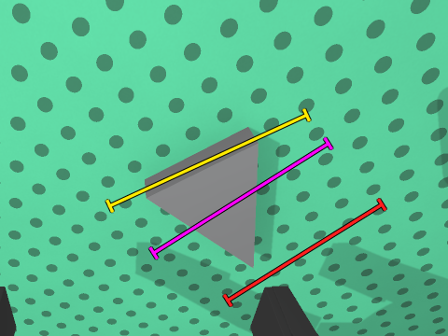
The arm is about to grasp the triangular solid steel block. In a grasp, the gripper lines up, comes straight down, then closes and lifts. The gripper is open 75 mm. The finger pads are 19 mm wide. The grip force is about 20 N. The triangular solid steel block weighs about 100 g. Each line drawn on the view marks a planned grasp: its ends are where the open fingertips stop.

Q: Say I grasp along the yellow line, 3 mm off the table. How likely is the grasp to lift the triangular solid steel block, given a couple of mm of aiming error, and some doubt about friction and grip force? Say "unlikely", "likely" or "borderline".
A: likely
